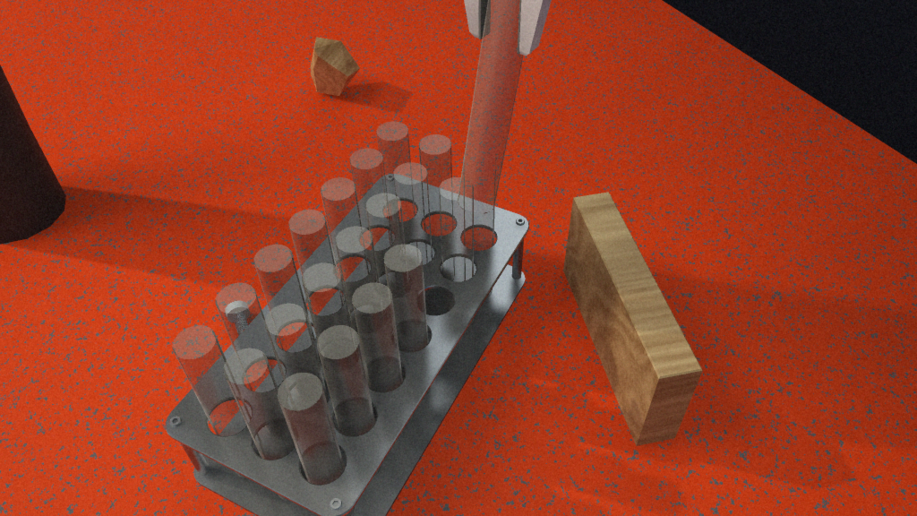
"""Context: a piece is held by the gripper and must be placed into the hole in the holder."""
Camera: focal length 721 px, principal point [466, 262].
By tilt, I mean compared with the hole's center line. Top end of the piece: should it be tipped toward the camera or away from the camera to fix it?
toward
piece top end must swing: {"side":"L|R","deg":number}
{"side":"L","deg":8}
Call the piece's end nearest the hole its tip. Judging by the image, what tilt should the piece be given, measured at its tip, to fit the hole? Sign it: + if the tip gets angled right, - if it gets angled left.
8°
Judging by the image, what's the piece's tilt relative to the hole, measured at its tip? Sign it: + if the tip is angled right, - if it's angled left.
-8°
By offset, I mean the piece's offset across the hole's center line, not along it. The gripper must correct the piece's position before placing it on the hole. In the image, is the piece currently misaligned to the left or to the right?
To the right
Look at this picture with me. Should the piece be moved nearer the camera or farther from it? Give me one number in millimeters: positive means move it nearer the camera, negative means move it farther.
-3.2 mm
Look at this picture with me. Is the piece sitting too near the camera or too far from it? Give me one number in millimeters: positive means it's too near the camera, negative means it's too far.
+3.2 mm
